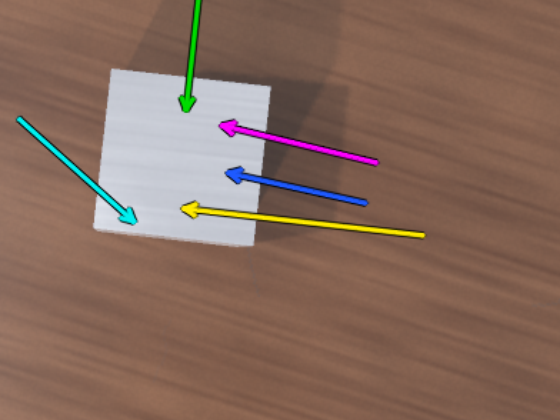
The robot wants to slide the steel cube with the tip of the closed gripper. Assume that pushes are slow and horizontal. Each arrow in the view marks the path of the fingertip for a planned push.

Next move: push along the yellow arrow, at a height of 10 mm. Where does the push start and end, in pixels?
From (422, 235) to (184, 208)

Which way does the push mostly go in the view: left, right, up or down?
left

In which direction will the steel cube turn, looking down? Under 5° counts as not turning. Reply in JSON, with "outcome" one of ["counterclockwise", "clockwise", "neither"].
{"outcome": "clockwise"}
